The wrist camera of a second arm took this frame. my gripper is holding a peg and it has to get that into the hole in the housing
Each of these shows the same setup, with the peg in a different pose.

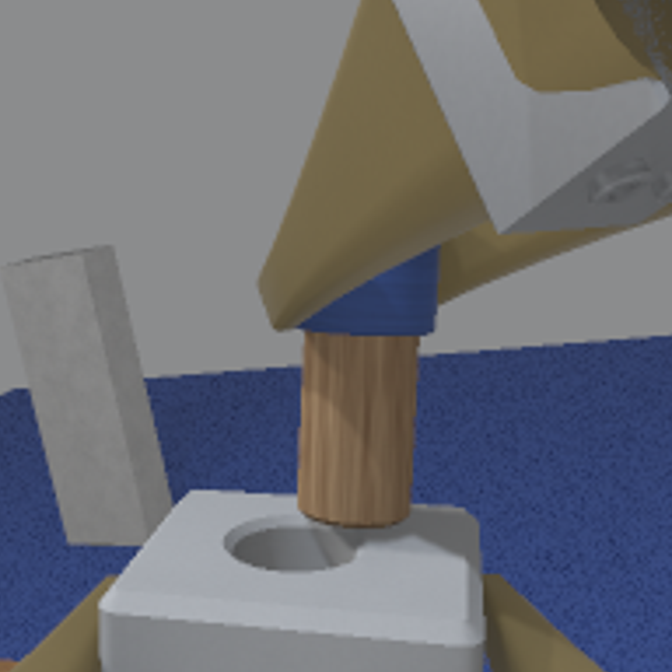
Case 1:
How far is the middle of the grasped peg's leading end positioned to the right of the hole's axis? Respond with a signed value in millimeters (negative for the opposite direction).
8.0
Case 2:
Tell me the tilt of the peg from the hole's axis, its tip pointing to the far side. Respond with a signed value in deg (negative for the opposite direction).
-6
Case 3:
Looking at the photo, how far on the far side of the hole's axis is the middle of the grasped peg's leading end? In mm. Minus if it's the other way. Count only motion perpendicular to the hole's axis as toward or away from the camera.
7.0
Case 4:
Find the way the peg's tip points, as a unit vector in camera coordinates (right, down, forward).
[-0.04, 1.00, 0.07]

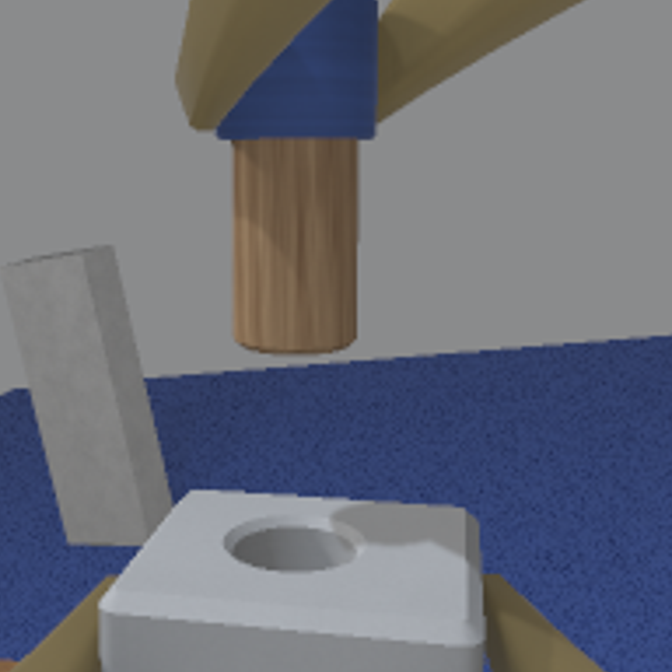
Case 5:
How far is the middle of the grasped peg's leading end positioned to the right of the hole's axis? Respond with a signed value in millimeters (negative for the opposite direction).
0.0
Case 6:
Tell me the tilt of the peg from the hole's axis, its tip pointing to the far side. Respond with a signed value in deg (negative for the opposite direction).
0
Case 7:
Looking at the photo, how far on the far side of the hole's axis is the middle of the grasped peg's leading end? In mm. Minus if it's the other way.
0.0
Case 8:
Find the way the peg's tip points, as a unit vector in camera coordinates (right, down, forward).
[0.00, 0.99, 0.17]

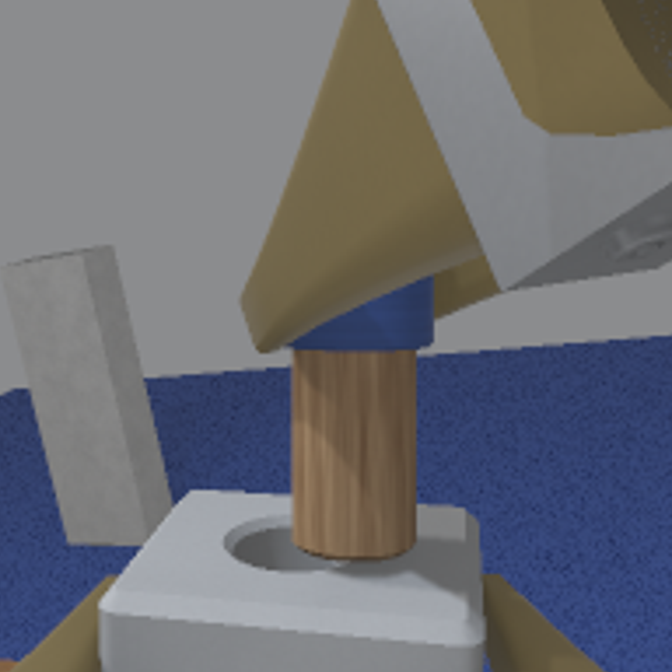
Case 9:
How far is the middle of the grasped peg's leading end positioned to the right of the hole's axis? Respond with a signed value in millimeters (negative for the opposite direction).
7.8
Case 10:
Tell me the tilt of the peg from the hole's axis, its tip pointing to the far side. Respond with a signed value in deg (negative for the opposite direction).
-8
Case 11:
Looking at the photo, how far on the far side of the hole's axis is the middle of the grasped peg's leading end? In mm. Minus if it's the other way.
-3.7
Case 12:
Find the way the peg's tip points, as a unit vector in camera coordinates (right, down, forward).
[0.00, 1.00, 0.04]

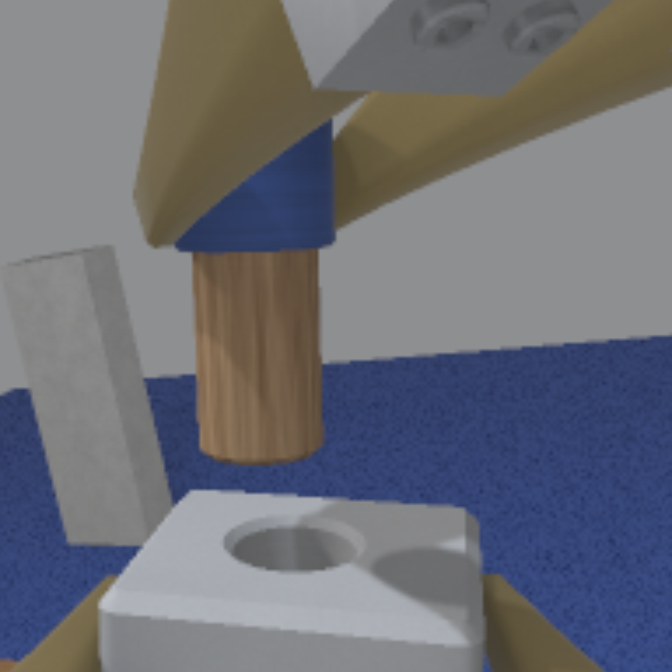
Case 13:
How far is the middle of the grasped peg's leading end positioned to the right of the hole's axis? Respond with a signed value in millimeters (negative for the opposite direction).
-4.3
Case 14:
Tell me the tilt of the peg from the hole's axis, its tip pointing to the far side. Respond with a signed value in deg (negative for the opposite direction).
-3
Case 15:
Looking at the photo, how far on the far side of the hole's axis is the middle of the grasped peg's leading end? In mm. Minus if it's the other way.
-3.1
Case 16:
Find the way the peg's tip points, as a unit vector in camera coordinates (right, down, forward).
[0.03, 0.99, 0.12]

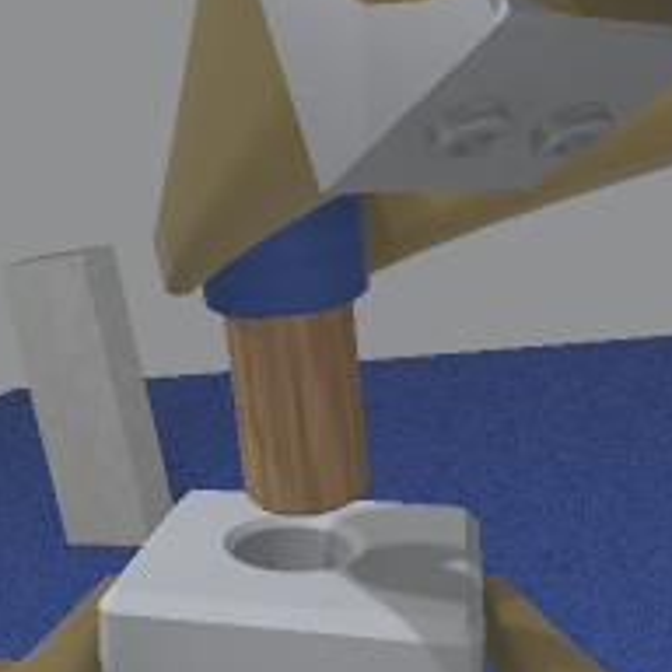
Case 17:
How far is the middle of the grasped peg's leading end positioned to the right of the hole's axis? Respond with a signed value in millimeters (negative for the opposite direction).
1.8
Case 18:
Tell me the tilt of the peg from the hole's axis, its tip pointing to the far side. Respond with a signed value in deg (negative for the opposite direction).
5
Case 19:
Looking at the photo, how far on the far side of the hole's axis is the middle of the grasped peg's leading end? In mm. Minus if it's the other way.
-3.4
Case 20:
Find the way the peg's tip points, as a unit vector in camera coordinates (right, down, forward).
[0.11, 0.96, 0.25]

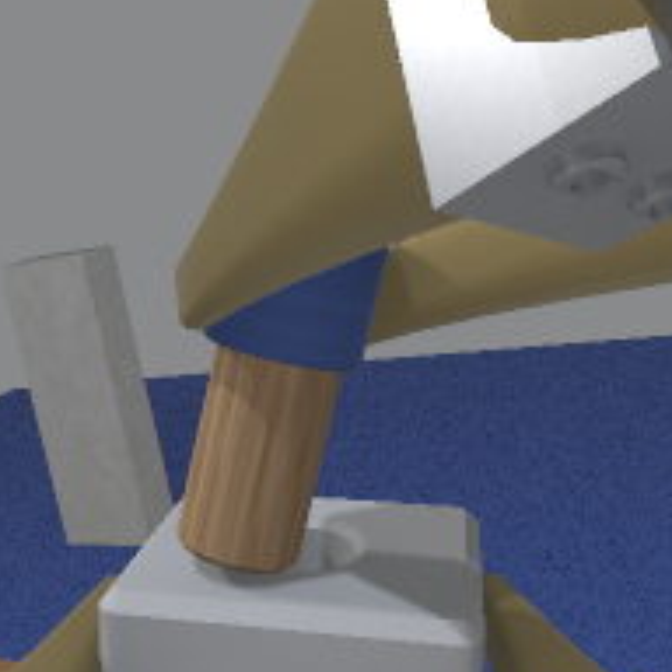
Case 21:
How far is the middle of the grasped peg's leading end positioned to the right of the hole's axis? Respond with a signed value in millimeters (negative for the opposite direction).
-7.6
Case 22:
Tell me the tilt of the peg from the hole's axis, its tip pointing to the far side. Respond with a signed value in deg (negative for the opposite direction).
-4
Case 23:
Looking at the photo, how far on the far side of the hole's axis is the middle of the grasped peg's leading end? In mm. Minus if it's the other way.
-7.0
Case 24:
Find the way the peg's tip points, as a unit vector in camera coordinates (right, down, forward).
[-0.22, 0.97, 0.10]
